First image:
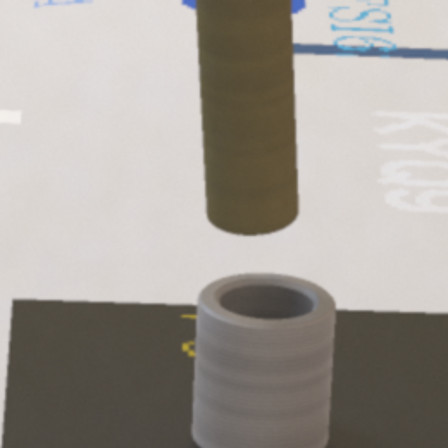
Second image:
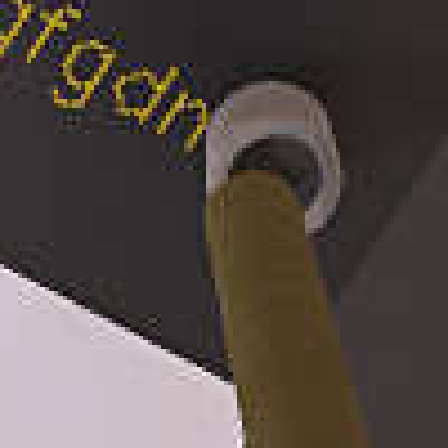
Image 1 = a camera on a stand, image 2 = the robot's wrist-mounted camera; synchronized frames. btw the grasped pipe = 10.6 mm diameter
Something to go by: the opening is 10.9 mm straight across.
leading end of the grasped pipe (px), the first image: (252, 212)
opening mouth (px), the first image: (267, 298)
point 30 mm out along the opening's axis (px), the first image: (279, 50)
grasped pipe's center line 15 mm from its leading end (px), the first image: (247, 96)
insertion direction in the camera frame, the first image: [-0.06, 0.88, 0.47]
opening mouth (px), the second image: (275, 182)
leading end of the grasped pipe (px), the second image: (251, 213)
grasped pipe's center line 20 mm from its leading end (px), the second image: (273, 302)
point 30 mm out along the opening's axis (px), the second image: (288, 271)
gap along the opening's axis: 0.010 m
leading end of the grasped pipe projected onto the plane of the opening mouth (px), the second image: (249, 187)
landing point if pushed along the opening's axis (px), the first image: (249, 289)

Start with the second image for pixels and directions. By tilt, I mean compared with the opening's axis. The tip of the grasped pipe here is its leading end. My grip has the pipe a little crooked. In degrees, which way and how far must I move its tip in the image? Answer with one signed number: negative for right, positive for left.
-3°

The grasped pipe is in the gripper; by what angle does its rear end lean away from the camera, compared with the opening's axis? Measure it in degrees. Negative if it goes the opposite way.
9

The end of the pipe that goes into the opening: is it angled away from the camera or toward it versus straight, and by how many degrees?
Toward the camera, 9°
